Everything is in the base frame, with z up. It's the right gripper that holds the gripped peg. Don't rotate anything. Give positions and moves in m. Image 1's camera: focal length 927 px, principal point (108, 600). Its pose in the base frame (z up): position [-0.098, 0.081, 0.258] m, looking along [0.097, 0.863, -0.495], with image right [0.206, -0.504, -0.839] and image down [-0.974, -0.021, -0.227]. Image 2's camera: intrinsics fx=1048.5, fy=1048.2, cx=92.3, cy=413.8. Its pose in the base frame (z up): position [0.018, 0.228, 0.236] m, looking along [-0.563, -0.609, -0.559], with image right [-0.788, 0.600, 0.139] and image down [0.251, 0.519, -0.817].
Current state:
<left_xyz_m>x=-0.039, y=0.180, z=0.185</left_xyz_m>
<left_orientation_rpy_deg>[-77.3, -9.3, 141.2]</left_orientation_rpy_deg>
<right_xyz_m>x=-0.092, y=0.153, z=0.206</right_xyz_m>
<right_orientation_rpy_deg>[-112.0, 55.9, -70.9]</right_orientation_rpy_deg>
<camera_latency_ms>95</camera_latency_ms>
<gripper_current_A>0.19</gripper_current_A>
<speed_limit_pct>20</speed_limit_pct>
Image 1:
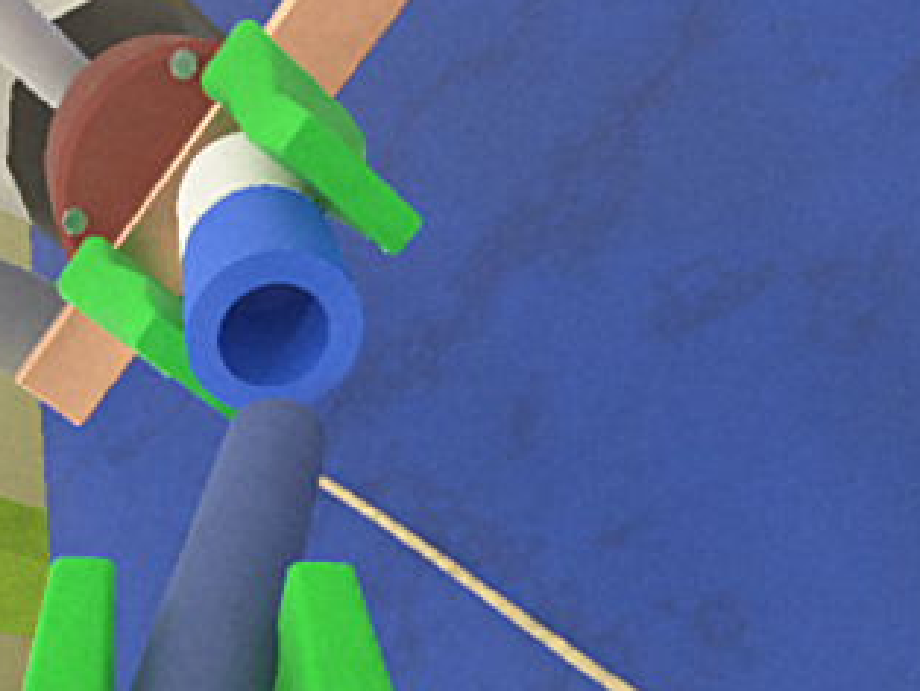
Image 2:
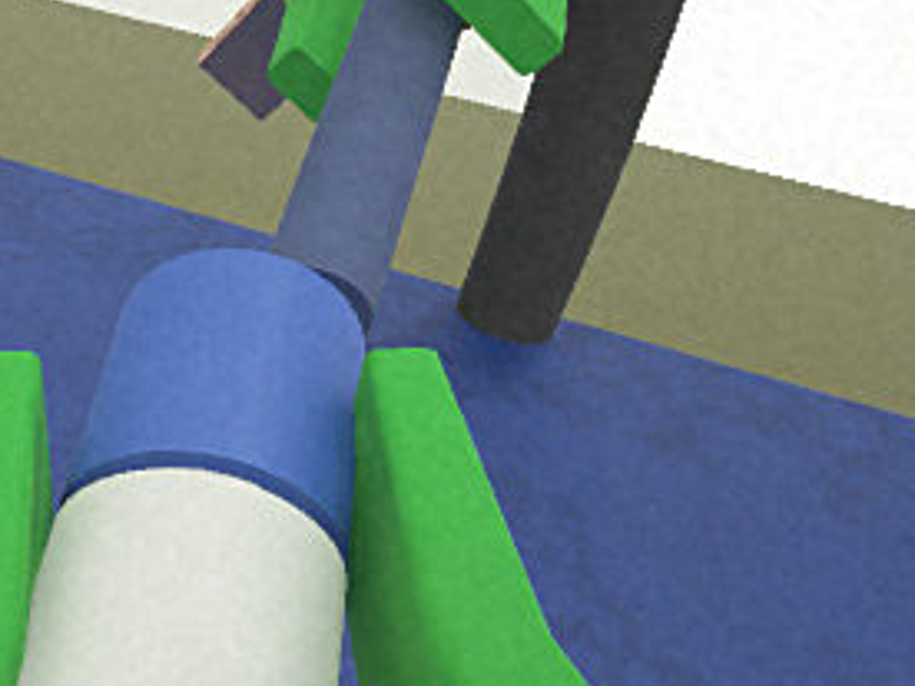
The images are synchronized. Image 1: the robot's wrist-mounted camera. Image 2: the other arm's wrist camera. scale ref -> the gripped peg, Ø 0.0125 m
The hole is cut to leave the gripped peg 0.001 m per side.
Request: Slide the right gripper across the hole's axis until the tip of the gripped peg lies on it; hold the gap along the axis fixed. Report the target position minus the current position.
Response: x=0.005, y=-0.004, z=0.004
